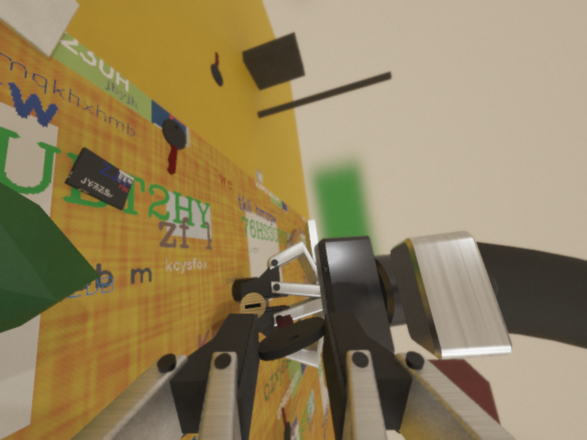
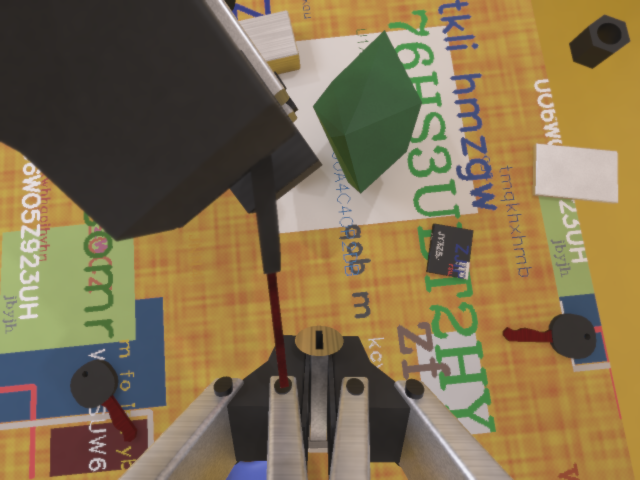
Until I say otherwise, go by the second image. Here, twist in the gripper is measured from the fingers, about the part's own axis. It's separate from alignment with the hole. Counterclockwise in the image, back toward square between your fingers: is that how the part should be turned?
No
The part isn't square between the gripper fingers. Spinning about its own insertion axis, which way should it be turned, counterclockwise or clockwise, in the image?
clockwise
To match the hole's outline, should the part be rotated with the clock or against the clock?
with
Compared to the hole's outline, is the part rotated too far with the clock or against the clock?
against
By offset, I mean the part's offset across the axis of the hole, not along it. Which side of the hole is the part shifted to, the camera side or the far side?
The camera side, 16 mm.
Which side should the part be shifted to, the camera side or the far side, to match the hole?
The far side, 16 mm.
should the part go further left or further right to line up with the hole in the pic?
further right
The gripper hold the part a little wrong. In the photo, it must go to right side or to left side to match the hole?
Right side
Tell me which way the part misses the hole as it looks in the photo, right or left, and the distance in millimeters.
Left, 10 millimeters
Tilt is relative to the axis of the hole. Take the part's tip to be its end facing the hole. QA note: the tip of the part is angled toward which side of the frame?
Right
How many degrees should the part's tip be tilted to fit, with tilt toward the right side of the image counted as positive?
-3.7°
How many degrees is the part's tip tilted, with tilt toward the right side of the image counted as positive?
3.7°
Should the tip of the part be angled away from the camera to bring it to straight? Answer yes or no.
no
